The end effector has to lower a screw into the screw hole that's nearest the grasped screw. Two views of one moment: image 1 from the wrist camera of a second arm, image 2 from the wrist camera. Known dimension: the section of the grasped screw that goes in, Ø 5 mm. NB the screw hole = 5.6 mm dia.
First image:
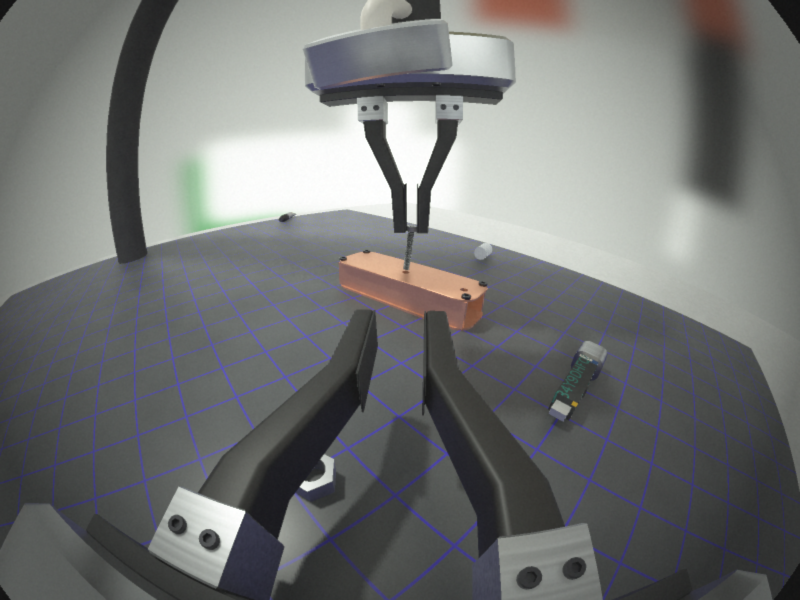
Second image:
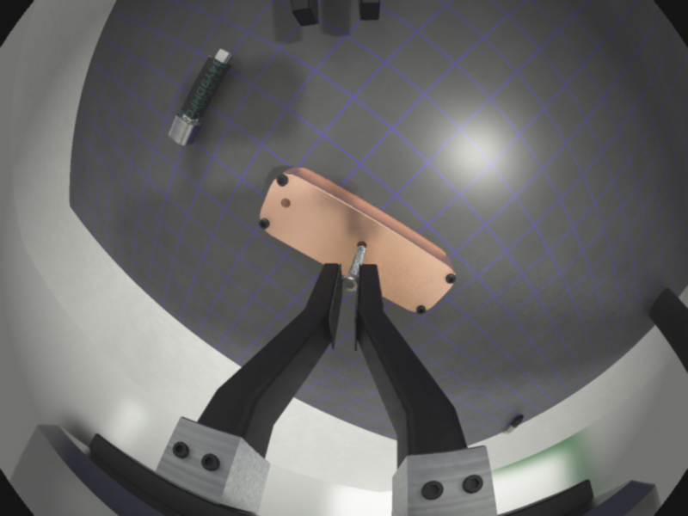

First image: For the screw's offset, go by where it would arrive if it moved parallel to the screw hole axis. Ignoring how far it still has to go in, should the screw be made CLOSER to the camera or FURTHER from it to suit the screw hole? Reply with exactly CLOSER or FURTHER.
CLOSER

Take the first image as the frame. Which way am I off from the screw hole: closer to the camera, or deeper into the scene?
Deeper into the scene.

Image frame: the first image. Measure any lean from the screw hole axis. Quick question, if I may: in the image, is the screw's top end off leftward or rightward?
It is off 4° rightward.
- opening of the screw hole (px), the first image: [405, 272]
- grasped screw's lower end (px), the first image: [406, 269]
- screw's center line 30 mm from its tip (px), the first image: [411, 230]
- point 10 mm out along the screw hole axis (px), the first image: [406, 259]
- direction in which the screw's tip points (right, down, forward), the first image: [-0.11, 0.89, 0.44]
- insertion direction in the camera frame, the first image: [-0.04, 0.90, 0.44]
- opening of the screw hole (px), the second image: [361, 245]
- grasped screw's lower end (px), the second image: [361, 249]
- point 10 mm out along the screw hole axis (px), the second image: [360, 254]
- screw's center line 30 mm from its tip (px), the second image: [351, 280]
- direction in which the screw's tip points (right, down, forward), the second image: [0.22, -0.49, 0.84]
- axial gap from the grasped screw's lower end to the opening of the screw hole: 0.15 cm
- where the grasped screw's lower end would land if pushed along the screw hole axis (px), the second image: [362, 248]
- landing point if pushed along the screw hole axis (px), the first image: [405, 271]
